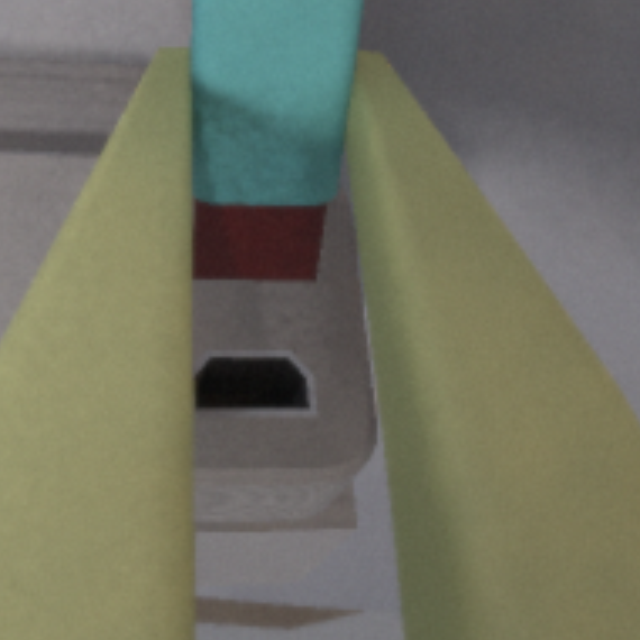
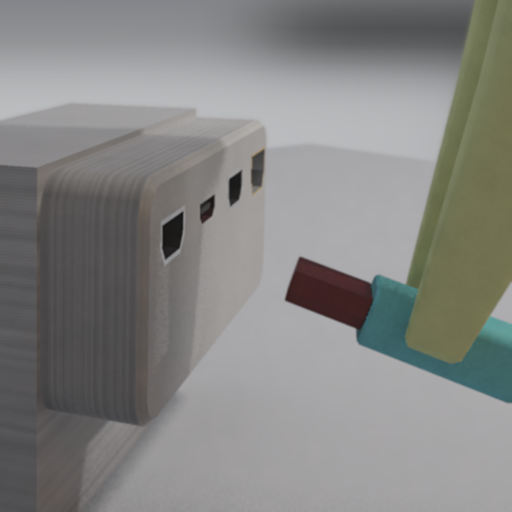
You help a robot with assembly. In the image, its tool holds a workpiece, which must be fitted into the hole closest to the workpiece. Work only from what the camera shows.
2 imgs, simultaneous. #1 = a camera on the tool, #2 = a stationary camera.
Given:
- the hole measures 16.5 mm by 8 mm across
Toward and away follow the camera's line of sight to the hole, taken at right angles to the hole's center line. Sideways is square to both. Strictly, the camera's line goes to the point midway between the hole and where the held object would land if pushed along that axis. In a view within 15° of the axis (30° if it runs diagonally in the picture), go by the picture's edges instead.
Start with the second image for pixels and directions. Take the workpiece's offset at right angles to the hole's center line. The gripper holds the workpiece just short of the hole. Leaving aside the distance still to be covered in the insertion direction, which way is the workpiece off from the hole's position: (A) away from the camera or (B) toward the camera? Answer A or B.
A

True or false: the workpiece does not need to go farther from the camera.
True

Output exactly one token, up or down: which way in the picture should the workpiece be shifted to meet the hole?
up

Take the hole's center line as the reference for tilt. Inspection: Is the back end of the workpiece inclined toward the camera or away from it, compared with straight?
The back end is inclined 10° away from the camera.

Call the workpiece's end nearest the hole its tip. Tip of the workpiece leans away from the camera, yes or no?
No

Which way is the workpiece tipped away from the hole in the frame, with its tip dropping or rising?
rising

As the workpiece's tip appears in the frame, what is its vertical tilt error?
Tip tilted up

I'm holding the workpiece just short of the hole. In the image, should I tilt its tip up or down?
Down
